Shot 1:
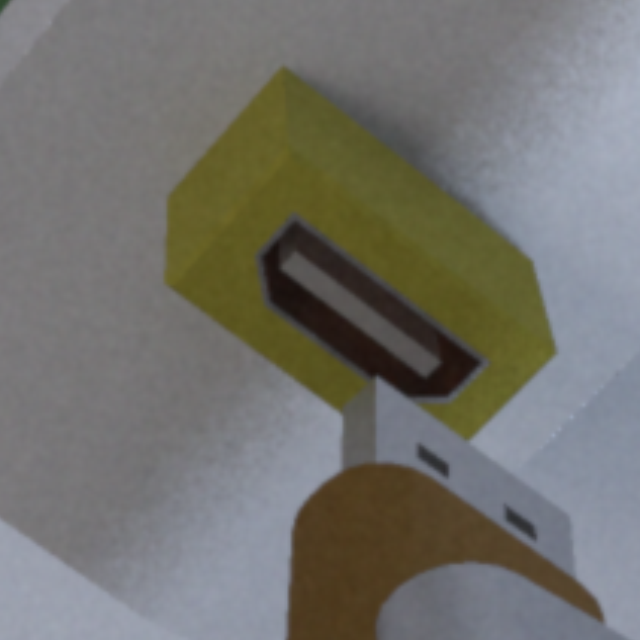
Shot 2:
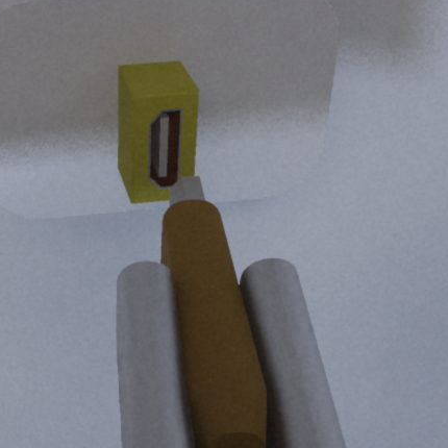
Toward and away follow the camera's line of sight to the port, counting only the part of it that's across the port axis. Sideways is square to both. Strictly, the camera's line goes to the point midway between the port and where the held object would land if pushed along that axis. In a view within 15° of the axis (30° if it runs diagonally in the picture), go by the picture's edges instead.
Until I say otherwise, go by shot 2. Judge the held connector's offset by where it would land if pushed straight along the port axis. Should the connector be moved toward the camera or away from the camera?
toward the camera

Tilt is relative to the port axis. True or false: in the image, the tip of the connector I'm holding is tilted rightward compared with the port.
True

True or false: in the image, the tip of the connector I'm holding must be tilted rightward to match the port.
False
